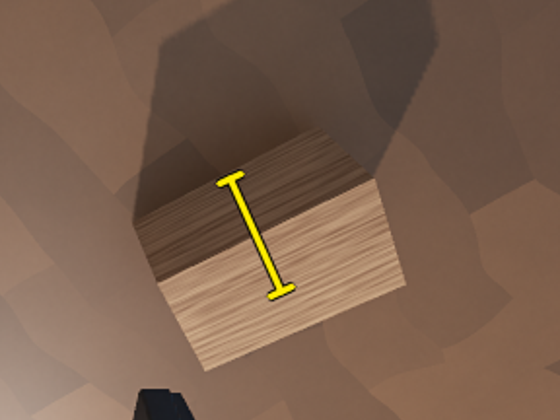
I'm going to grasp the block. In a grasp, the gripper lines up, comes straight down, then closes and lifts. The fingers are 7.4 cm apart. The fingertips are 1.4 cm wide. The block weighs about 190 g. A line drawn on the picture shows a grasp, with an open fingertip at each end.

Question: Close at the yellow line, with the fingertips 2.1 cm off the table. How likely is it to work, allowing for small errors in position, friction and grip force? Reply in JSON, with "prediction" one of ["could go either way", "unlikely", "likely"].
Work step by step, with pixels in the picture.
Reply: Open fingertips: [230, 178] and [281, 291]
Way in: clear.
The fingers overlap it by 3.6 cm from their tips.
Width at the pads: 6.0 cm
Once gripped, the pads press on it head-on.
Weight: about 190 g
Center of mass: [260, 251], 0.3 cm horizontally from the middle of where it's gripped
The pads can hold that.
Answer: {"prediction": "likely"}
